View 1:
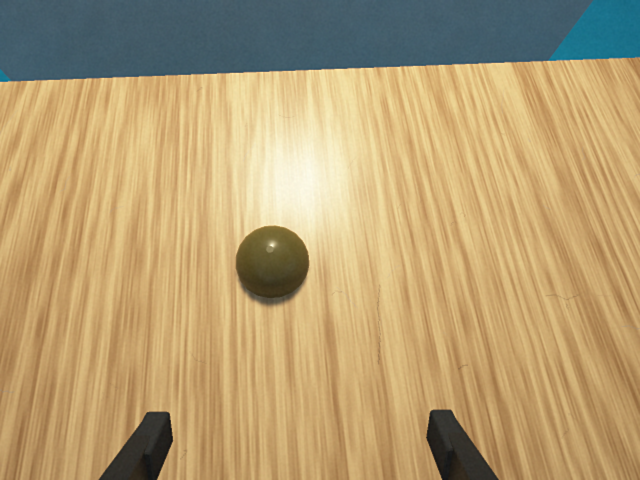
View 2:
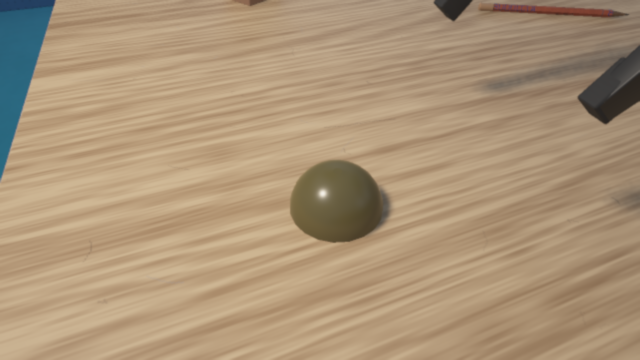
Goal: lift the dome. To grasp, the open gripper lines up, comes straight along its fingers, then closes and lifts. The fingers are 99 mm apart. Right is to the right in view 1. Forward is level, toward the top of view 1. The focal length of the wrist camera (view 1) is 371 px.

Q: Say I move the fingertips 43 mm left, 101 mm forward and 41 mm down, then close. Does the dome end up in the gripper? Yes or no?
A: No

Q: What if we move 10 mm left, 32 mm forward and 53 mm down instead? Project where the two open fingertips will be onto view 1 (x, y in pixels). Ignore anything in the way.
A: [194, 351] and [374, 351]

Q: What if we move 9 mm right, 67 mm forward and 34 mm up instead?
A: [194, 232] and [460, 235]
